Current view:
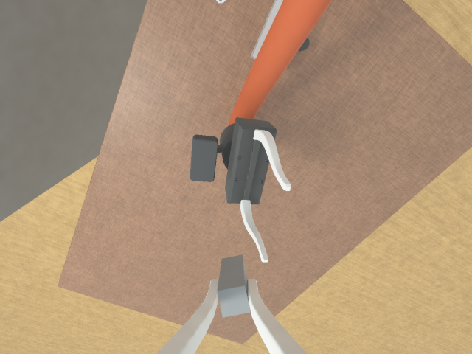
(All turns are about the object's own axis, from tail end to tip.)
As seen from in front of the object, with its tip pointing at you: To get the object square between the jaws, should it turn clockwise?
no
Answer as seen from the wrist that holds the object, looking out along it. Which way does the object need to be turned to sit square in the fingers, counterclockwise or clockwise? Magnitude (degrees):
clockwise, 11°
